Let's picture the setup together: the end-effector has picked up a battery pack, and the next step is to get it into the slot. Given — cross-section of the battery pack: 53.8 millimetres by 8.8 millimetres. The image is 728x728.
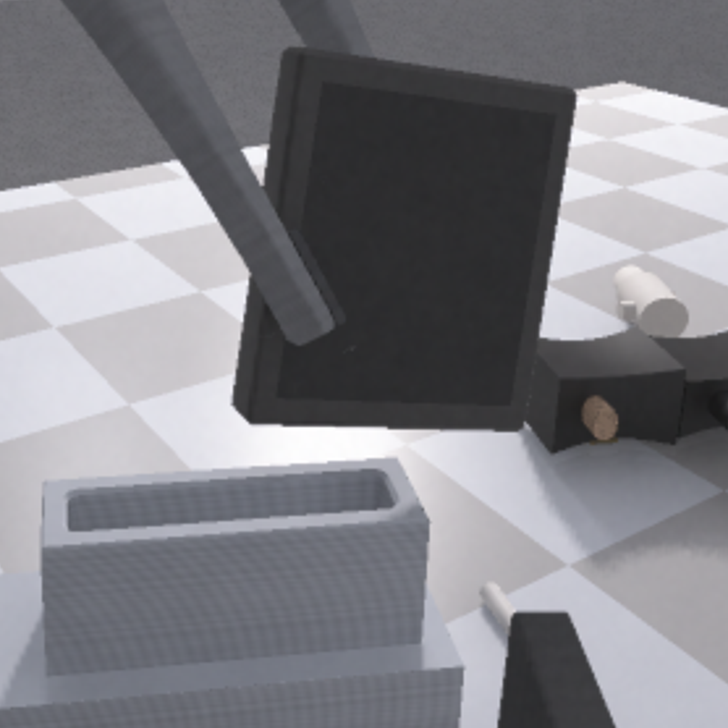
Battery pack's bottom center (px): (381, 421)
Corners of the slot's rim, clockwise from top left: (67, 492), (381, 470), (398, 505), (66, 529)
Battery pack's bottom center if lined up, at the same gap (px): (231, 447)
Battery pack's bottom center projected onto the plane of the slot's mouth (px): (378, 471)

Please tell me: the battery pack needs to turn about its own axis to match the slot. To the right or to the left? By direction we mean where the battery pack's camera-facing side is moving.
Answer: Left

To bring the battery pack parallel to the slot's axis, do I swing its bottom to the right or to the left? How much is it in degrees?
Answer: 7° right

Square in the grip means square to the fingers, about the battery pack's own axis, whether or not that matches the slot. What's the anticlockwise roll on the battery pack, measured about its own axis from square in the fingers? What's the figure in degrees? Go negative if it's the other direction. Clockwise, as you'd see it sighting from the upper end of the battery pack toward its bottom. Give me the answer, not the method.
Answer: -31

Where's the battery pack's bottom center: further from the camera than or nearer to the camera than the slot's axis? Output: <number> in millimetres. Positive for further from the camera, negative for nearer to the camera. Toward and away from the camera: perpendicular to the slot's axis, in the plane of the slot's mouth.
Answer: 10.6

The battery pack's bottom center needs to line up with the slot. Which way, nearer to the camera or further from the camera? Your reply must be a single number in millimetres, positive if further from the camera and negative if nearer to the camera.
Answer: -10.6

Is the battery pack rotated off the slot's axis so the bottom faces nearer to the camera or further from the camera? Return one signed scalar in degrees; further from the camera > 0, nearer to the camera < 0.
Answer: -14

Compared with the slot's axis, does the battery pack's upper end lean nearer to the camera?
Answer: No
